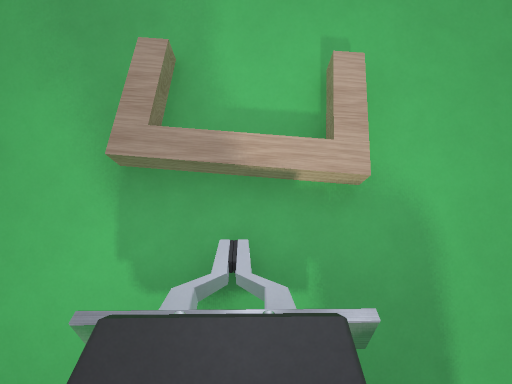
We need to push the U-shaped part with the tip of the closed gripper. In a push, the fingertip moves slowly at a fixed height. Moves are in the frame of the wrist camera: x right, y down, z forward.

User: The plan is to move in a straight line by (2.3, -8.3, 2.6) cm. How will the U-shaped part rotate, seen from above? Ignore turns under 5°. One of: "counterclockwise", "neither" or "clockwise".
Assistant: counterclockwise
